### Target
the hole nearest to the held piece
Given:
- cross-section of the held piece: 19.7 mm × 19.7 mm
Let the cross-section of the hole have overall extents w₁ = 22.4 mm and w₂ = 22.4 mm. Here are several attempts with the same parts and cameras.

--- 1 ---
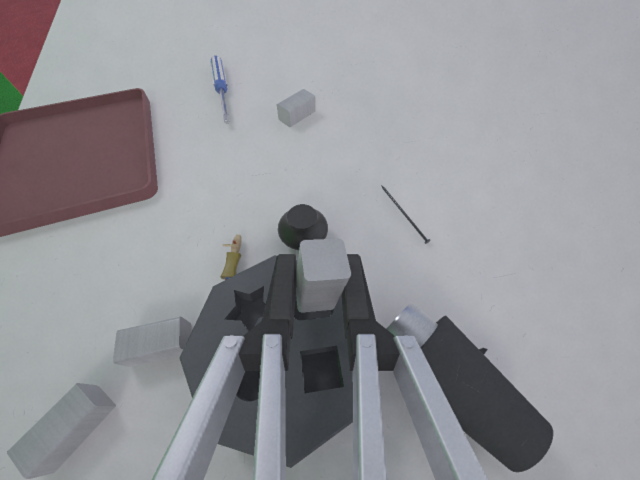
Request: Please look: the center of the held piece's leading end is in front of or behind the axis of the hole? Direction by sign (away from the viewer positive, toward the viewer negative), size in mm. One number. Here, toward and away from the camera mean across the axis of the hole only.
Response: -1.6

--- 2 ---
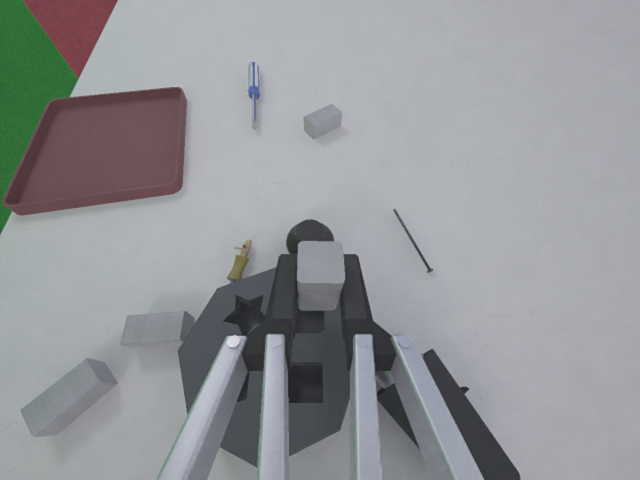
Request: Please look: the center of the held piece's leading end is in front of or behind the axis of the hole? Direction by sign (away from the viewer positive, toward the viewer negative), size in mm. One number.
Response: 3.7

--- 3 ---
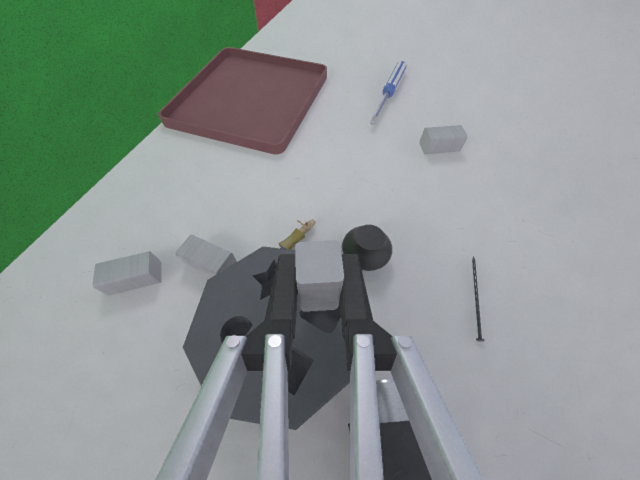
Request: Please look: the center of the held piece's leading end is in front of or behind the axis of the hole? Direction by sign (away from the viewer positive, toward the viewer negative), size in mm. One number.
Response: 2.0

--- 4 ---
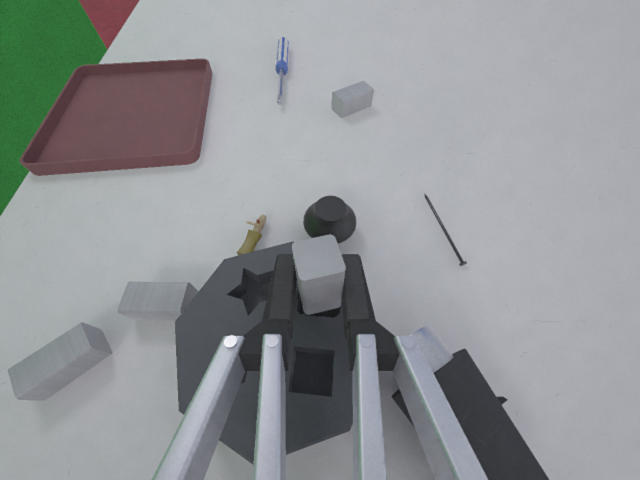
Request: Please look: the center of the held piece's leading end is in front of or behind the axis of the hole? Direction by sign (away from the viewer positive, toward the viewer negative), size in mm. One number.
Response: 0.0

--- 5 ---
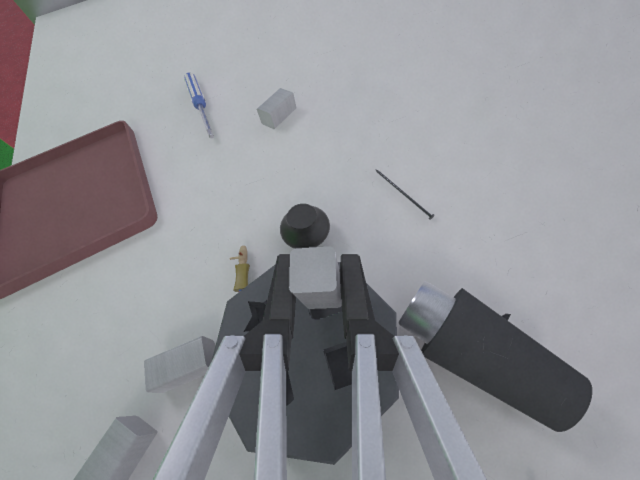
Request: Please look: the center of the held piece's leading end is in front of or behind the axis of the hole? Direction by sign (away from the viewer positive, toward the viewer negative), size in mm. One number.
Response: -0.1

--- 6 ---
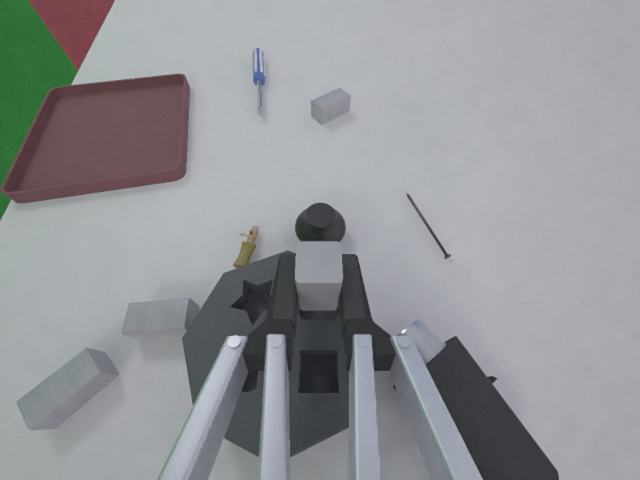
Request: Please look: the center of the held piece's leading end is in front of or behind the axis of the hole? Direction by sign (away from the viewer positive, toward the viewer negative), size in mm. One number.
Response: 0.0

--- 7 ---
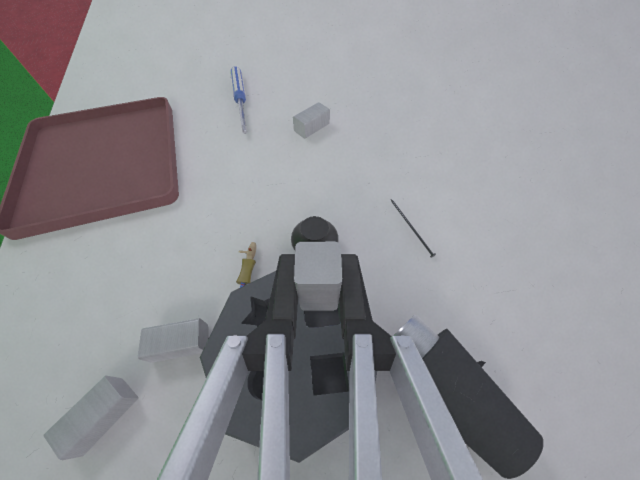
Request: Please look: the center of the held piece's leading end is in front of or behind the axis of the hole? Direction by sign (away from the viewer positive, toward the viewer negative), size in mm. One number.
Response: -0.3
